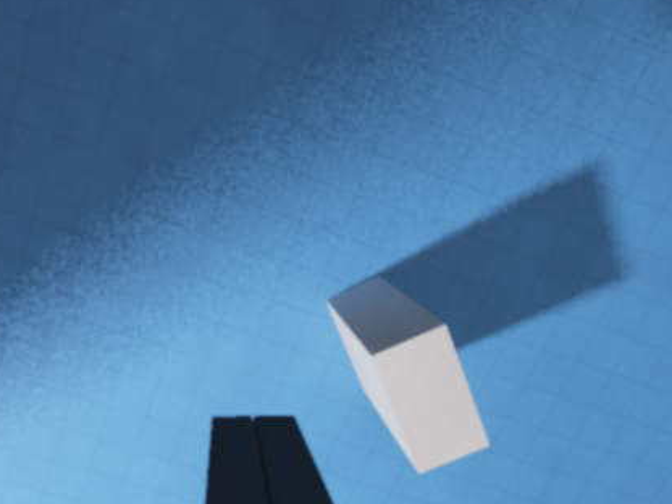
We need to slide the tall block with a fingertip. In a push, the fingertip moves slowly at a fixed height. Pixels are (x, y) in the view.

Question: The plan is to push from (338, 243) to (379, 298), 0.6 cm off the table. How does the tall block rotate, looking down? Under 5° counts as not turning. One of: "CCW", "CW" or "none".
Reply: CW
